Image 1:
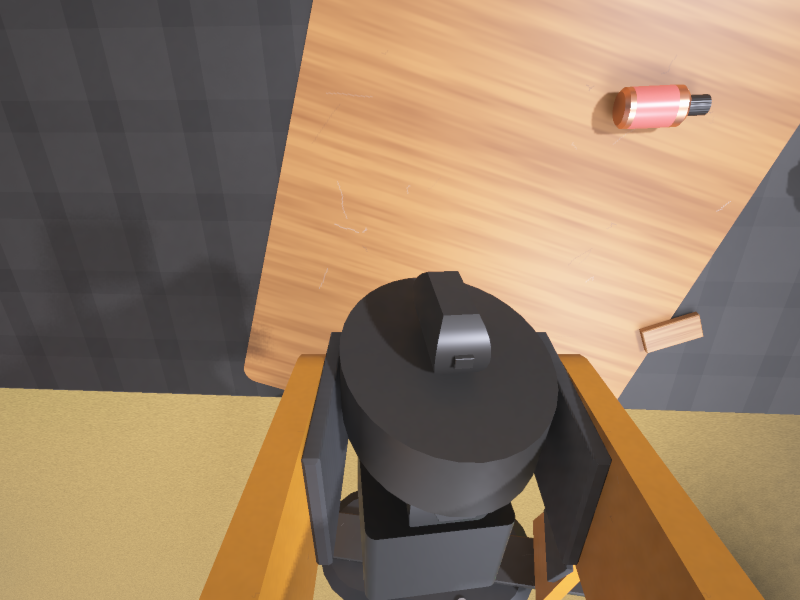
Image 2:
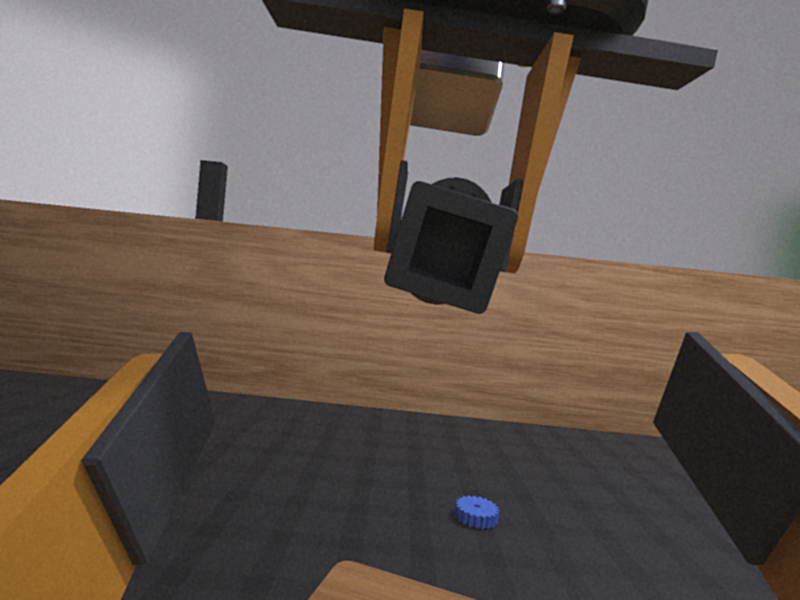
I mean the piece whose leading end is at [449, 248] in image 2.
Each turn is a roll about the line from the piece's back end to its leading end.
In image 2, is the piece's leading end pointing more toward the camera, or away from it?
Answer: toward
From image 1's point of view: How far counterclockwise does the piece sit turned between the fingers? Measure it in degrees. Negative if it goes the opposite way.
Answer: 7.8
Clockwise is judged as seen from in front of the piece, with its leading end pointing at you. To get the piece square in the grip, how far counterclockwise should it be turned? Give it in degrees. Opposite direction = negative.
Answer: 7.8
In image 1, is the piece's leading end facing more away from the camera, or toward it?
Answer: away
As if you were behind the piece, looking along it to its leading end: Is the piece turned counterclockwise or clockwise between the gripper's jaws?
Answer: counterclockwise
